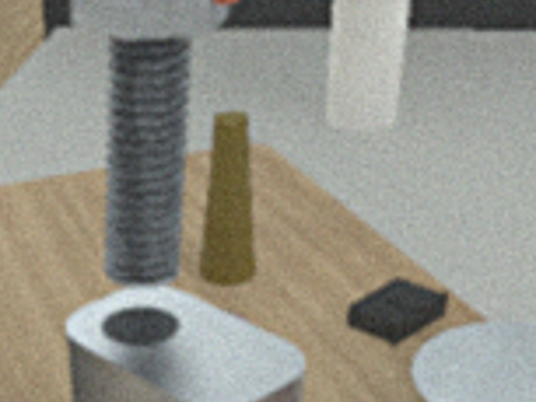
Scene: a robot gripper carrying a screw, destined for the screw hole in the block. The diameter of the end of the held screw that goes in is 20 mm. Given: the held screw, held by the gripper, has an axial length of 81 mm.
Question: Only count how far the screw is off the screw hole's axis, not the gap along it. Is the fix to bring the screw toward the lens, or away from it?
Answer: Toward the lens, 6.5 mm.
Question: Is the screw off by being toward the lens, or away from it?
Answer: Away from the lens, 6.5 mm.
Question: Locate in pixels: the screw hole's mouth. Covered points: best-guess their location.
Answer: (140, 325)
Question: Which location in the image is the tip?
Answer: (141, 273)
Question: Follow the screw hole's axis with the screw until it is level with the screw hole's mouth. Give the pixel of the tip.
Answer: (142, 312)
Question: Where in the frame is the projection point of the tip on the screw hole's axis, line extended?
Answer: (139, 285)
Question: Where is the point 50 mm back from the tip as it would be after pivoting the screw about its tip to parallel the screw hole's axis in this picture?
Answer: (137, 80)
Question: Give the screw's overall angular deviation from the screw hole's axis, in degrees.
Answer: 4 degrees
